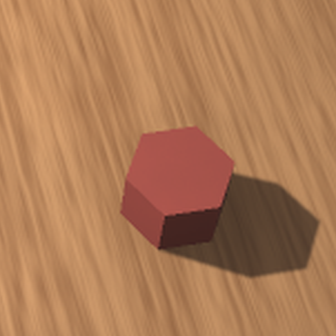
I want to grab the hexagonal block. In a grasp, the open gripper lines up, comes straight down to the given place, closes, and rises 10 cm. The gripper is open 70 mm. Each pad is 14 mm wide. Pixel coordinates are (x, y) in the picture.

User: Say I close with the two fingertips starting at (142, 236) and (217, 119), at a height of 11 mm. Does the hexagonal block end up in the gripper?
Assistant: Yes
